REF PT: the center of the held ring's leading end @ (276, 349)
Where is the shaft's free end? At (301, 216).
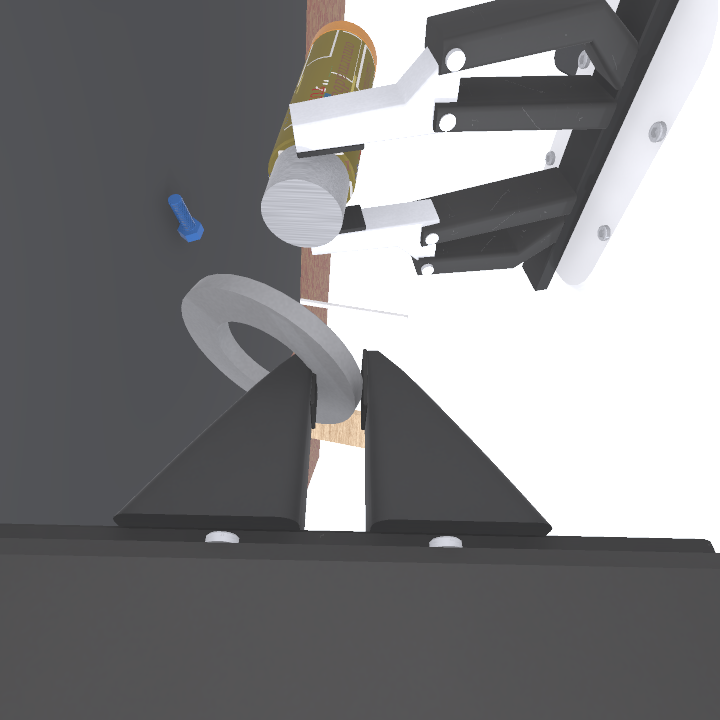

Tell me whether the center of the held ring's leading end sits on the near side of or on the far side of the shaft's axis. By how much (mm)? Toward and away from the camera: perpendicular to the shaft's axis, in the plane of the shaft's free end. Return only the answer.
4 mm to the far side
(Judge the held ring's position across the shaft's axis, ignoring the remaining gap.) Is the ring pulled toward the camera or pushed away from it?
pushed
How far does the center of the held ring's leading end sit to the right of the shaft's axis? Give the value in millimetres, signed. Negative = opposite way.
2
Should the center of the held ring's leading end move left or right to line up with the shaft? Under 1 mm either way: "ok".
Left
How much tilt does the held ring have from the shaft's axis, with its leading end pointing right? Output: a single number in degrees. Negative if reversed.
20
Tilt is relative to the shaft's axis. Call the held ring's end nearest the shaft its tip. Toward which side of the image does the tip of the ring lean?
Right
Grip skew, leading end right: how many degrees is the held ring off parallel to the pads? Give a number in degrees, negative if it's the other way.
26
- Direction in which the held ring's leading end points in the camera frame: [0.45, -0.74, 0.50]
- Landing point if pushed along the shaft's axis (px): (307, 228)
